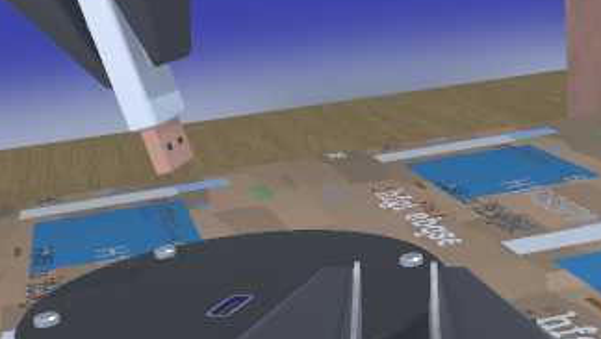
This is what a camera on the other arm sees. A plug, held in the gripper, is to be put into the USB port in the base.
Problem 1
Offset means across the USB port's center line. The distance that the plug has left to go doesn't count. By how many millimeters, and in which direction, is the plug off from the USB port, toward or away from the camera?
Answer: 36 mm away from the camera
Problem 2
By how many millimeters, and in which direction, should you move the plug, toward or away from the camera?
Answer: 36 mm toward the camera
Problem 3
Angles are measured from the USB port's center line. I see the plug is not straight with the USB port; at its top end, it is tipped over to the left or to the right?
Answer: It is tipped to the left.
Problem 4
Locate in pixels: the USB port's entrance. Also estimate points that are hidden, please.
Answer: (230, 305)
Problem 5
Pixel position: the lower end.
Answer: (176, 166)
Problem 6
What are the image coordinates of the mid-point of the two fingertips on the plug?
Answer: (150, 72)
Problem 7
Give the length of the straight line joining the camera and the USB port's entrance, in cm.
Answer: 25.2 cm
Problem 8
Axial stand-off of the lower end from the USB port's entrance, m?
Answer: 0.027 m
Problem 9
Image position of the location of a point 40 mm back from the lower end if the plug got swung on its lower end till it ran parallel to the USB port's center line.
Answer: (147, 3)
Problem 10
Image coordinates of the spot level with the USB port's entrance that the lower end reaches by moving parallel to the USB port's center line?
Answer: (193, 267)
